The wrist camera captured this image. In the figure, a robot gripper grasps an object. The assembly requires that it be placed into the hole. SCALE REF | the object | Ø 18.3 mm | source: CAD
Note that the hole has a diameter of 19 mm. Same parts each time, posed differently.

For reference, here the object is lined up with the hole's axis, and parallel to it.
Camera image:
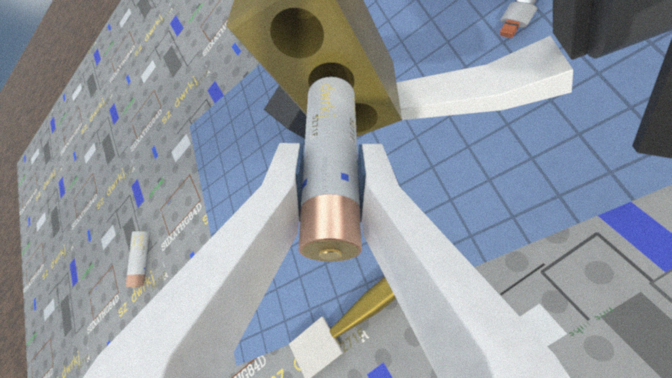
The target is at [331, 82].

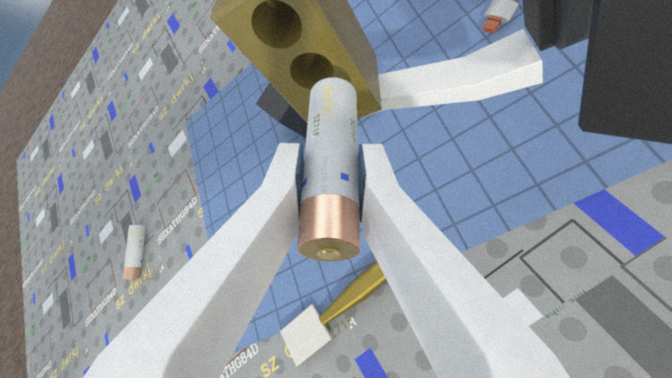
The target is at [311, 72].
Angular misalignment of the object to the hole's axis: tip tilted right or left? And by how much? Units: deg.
right, 1°

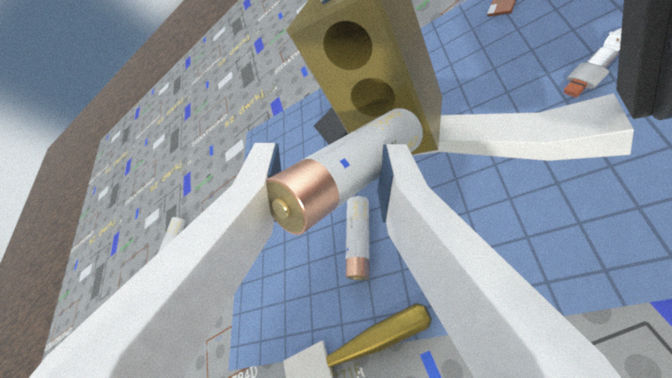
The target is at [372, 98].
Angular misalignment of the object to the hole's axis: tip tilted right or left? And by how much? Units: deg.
right, 27°
